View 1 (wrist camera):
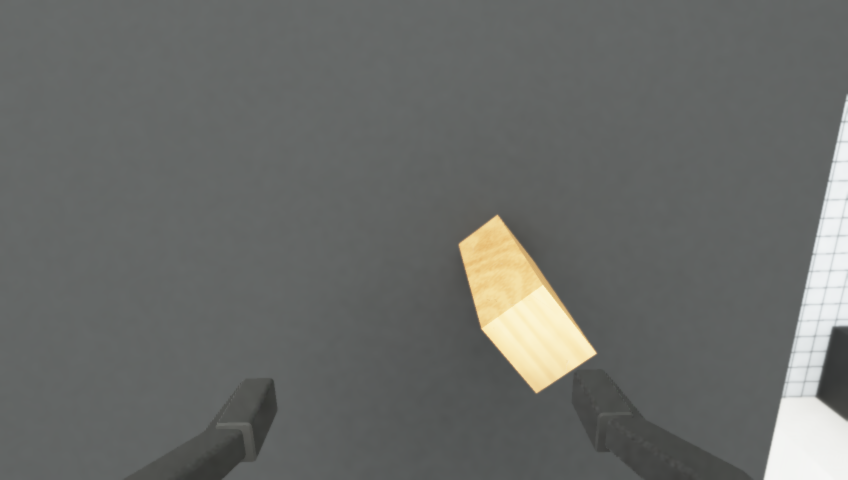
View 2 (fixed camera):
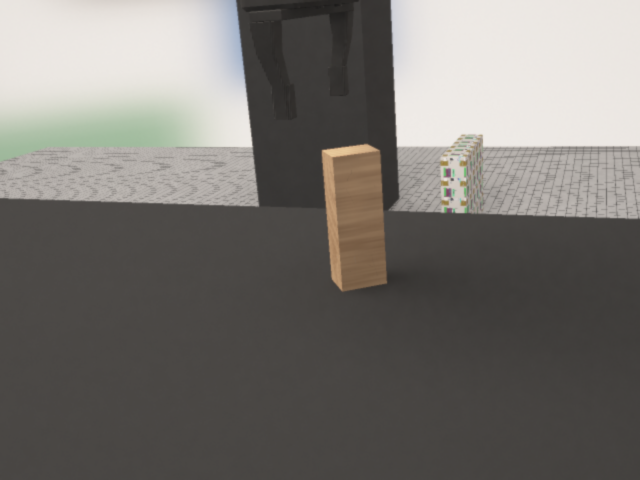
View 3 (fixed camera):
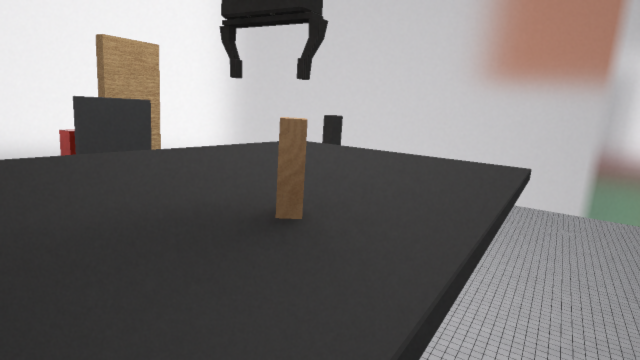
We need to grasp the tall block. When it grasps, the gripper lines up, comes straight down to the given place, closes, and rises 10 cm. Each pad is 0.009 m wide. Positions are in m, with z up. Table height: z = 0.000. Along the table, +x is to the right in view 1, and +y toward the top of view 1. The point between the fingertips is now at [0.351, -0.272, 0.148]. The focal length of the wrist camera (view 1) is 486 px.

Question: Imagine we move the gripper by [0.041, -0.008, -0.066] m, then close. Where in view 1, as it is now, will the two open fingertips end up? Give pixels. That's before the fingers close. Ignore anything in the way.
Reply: [413, 319] and [617, 314]

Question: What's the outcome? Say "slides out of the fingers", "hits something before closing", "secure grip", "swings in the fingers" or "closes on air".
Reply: secure grip
